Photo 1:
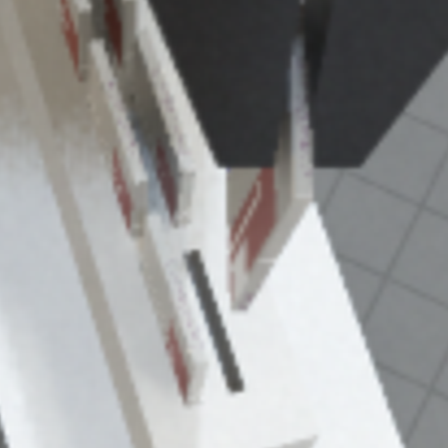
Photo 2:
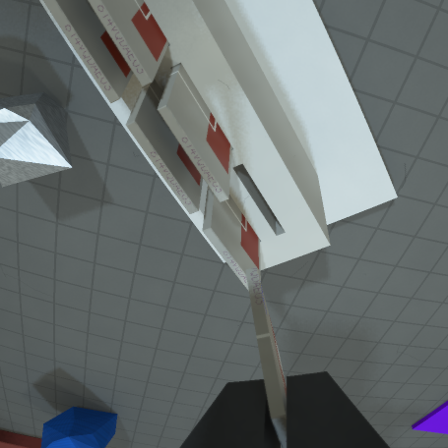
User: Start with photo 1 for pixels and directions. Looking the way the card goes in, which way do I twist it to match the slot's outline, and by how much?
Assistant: Counterclockwise, 16°
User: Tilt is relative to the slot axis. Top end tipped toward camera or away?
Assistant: away
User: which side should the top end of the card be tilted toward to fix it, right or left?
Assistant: left
